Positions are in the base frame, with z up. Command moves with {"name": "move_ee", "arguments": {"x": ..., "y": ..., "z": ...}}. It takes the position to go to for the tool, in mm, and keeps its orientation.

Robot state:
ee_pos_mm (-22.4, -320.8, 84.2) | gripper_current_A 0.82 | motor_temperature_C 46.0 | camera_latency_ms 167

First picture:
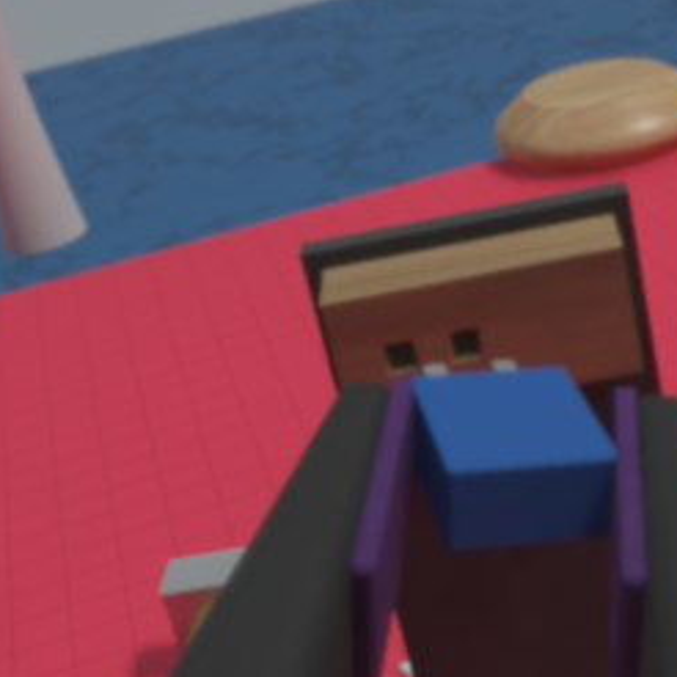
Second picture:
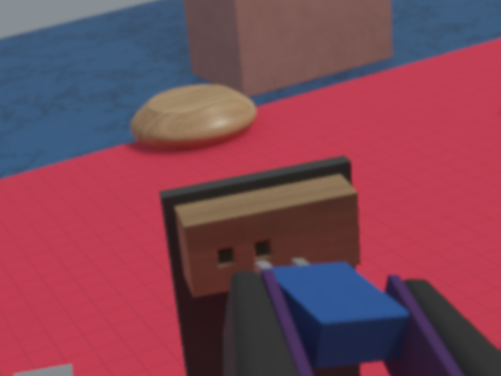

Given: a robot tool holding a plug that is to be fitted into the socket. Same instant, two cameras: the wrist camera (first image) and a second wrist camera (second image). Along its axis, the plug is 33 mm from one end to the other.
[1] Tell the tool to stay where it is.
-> {"name": "move_ee", "arguments": {"x": -22.4, "y": -320.8, "z": 84.2}}
